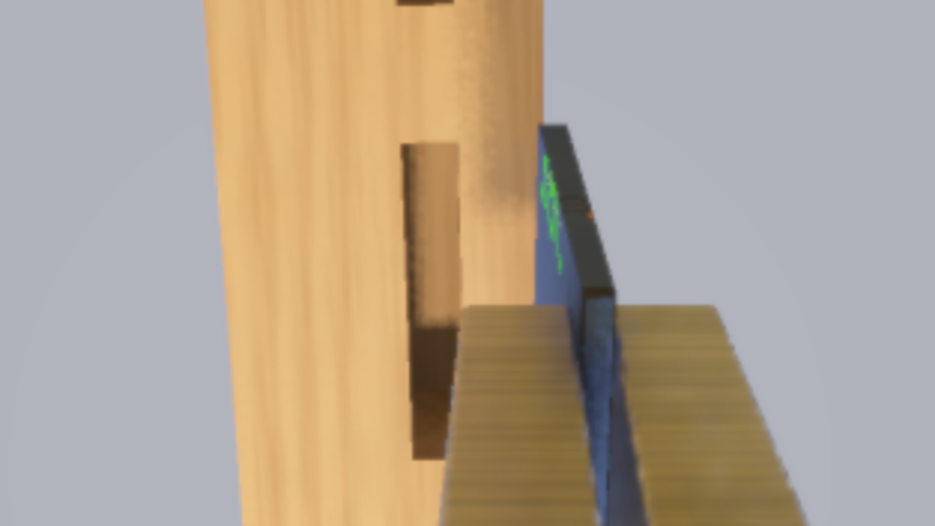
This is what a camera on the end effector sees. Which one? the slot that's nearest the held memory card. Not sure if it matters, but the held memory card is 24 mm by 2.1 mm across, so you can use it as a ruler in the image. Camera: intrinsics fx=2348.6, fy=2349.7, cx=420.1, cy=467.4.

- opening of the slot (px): (434, 306)
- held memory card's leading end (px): (548, 275)
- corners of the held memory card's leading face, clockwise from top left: (537, 123), (566, 122), (557, 418), (530, 419)
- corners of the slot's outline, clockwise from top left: (400, 143), (457, 141), (465, 458), (412, 460)
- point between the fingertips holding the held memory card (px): (585, 427)
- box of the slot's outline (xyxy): [400, 141, 465, 460]
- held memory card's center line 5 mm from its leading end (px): (554, 301)
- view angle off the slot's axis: 23°
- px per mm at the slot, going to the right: 13.2
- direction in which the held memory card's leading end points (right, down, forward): [-0.04, -0.46, 0.89]
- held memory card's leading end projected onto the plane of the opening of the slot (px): (548, 274)
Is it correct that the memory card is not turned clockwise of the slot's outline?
No
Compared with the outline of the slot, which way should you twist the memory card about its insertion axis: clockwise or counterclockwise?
Twist it counterclockwise.
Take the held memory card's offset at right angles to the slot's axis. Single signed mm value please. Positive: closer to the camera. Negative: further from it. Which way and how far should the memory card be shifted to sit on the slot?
-1.9
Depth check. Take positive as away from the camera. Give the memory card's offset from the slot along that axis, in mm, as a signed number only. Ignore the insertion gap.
-1.9
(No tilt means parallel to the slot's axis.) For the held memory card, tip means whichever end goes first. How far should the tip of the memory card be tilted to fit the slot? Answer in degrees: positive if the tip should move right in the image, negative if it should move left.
+2°
